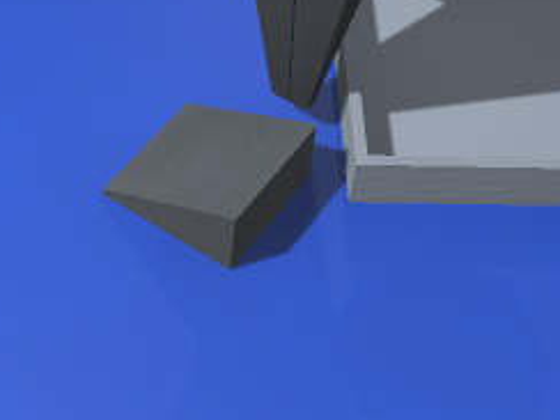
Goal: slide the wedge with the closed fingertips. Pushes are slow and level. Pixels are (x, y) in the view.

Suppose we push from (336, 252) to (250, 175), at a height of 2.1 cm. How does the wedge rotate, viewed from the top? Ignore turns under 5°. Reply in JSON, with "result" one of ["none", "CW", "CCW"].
{"result": "none"}
